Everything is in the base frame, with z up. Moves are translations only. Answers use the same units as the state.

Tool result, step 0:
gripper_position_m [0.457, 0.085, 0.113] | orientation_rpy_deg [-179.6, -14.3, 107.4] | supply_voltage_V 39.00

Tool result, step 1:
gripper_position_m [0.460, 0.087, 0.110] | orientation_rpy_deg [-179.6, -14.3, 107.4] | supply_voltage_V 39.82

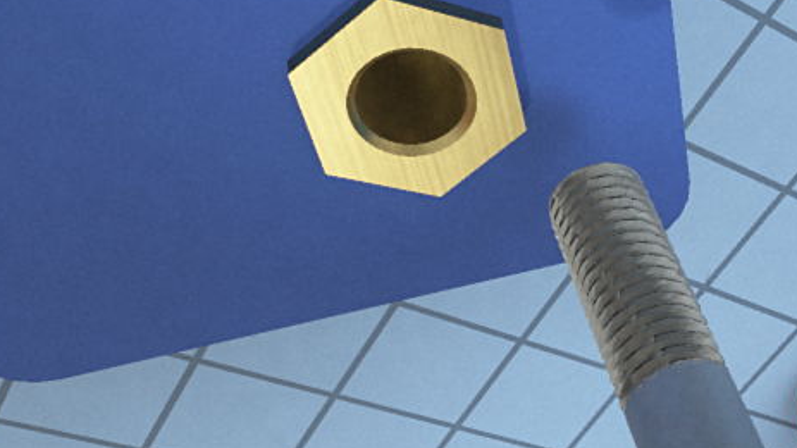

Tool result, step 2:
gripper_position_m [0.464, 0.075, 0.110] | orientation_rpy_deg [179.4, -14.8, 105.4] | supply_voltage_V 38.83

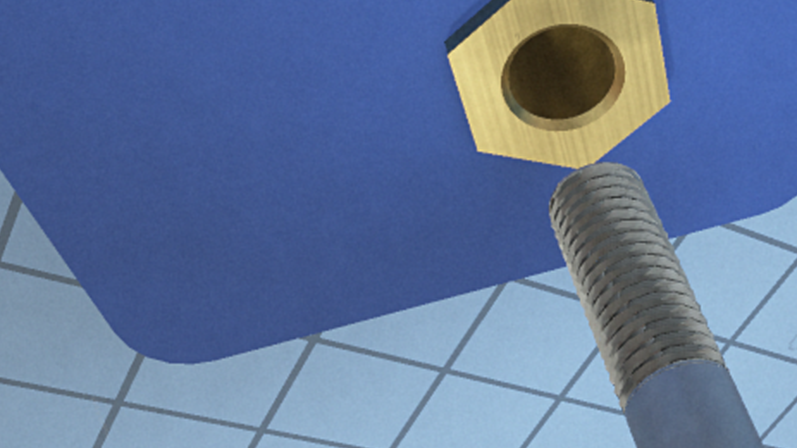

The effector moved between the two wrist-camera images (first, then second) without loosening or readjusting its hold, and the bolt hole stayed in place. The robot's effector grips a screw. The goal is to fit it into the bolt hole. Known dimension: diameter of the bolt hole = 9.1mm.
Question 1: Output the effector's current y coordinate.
0.075
